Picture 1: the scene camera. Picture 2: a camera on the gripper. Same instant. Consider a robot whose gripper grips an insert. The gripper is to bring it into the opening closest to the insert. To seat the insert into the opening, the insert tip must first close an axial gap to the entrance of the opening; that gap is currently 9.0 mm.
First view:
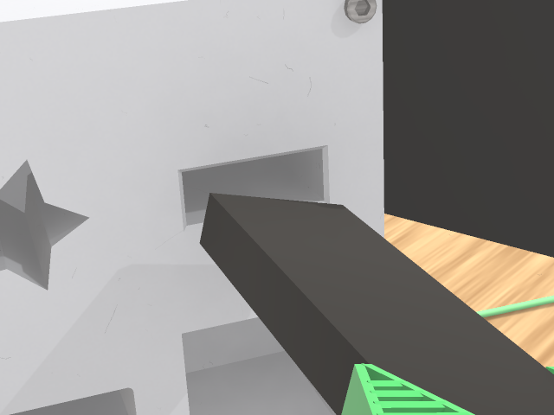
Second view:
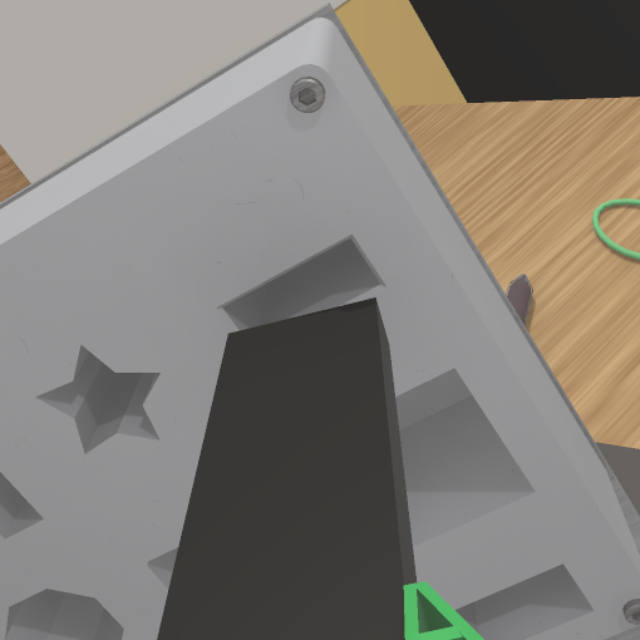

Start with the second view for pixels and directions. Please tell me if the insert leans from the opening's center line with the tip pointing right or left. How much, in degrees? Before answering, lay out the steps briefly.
Tip at (309, 335)
50 mm back along its center line: (299, 504)
If it were straight, that would be at (290, 510)
The difference has a component of 8.9 px right
At about 6.61 px/mm, that's 8.9 / 6.61 = 1.3 mm
Its tail end leans asin(1.3 / 50) = 1° that way, so its tip points left
Answer: left, 1°
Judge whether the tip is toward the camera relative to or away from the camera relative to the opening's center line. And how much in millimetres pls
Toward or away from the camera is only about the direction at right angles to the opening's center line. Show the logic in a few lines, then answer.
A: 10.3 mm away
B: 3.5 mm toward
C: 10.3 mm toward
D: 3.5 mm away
The second view: tip at (309, 335), opening at (300, 298)
The first view: tip at (270, 221), opening at (256, 188)
Let g be the gap along the axis, d the offset away from the second view's camera, and s the offset to the right in the second view
s ≈ 2.8 mm
In the second view it looks 7.4 mm out along the axis: 0.49 g + 0.87 d - 0.01 s = 7.4
In the first view it looks -2.6 mm across the axis (right is positive): -0.96 d + 0.27 s = -2.6
Solving: g = 9.0 mm, d = 3.5 mm
Answer: D
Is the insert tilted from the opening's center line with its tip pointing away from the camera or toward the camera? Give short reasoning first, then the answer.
If it were straight, the insert would be seen about 32° from end-on
It's seen about 30° from end-on
Its tail end leans 32 - 30 = 2° toward the camera, so its tip points away from the camera
Answer: away
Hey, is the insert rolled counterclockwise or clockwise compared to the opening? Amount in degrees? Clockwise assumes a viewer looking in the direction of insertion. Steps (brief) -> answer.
Across its tip, its midline runs from (242, 352) to (376, 319)
Matched to the opening, that would run from (251, 367) to (369, 303)
So it's rolled about 16° clockwise
Answer: clockwise, 16°
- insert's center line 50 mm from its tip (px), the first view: (375, 324)
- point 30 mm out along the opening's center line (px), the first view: (304, 240)
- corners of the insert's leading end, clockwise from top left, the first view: (212, 196), (334, 207), (325, 244), (204, 236)
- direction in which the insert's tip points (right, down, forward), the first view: [-0.37, -0.34, 0.87]
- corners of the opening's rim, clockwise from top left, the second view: (221, 309), (350, 240), (381, 286), (253, 353)
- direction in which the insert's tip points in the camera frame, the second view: [-0.02, -0.35, 0.94]
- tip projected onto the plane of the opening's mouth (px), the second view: (311, 313)
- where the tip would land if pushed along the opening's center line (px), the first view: (257, 206)
